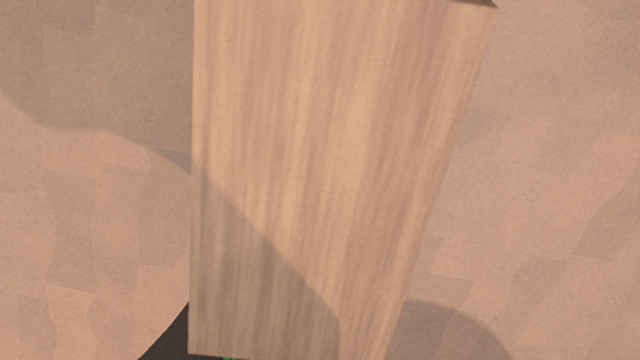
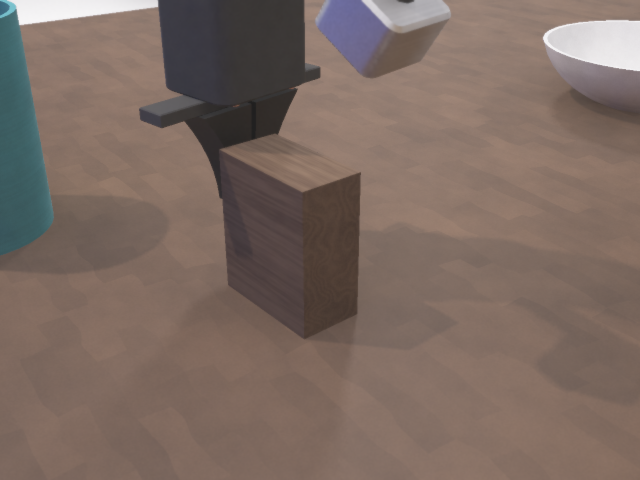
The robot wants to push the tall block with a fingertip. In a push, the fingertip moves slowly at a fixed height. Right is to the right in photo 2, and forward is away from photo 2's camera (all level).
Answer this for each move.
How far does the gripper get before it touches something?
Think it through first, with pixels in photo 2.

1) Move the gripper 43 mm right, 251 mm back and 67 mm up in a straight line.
Path of the gripper's tip: (242, 198) to (352, 472)
Height above the table: 31 mm to 98 mm
After 9 mm, a finger hits the tall block at (223, 148).
Answer: About 9 mm
